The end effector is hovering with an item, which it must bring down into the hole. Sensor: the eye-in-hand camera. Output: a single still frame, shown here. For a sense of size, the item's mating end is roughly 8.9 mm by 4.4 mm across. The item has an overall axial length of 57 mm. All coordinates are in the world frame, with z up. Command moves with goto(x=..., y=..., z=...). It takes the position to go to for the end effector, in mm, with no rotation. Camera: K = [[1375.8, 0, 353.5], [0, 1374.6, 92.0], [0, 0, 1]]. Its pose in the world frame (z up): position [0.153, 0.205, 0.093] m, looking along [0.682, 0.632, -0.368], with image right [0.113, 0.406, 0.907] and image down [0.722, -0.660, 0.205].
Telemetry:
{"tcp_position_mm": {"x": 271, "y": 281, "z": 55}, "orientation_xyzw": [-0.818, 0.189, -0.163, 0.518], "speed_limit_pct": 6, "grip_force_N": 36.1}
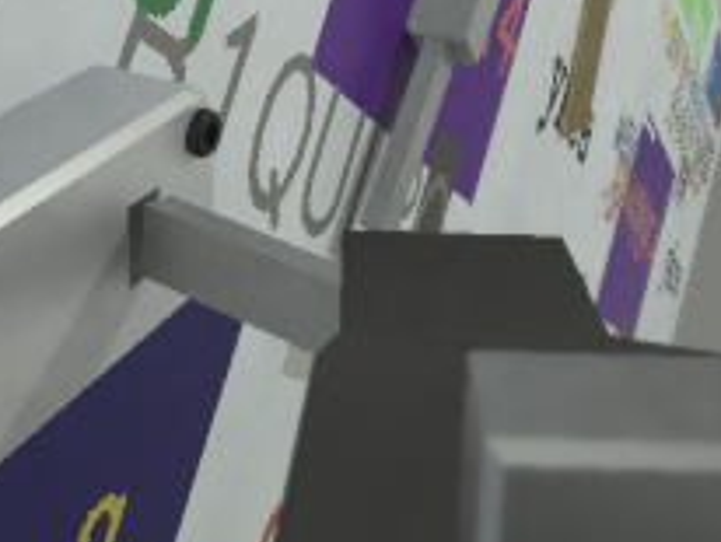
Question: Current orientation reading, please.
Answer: [-0.818, 0.189, -0.163, 0.518]

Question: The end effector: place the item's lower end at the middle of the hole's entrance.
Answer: goto(x=271, y=280, z=54)
